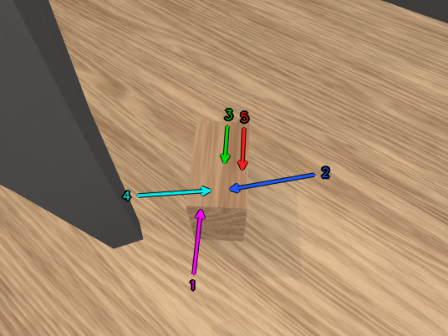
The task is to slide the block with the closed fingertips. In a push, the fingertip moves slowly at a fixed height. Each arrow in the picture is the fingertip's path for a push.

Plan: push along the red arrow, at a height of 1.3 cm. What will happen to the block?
It slides, and turns clockwise by about 10° (seen from above).

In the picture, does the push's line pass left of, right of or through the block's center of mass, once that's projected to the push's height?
Right of it

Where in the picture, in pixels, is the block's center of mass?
[221, 183]

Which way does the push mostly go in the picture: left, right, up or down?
down
